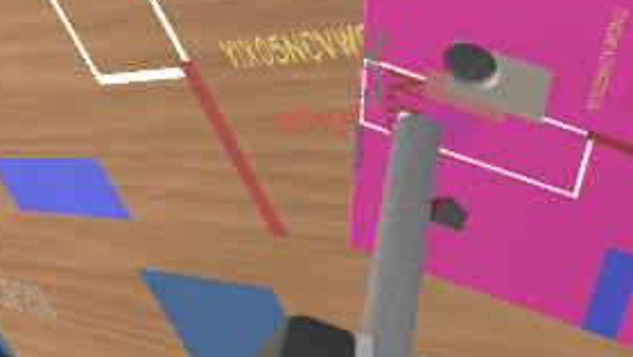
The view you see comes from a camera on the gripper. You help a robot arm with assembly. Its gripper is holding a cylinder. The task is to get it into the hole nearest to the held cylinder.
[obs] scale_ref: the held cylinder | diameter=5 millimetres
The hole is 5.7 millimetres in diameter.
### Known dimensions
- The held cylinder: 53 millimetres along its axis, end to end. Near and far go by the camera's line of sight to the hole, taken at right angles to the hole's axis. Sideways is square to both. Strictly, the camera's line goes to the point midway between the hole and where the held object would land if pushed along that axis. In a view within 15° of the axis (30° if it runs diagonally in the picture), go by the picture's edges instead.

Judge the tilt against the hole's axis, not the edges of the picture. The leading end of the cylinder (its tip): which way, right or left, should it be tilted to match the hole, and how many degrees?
Right, 15.8°
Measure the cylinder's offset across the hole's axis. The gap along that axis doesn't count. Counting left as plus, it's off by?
2.2 mm
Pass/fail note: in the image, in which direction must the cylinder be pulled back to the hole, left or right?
Right
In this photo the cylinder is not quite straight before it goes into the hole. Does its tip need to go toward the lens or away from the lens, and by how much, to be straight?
Away from the lens, 3.9°
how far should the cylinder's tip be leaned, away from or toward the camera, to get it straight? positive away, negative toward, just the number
+3.9°
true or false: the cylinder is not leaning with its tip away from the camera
true
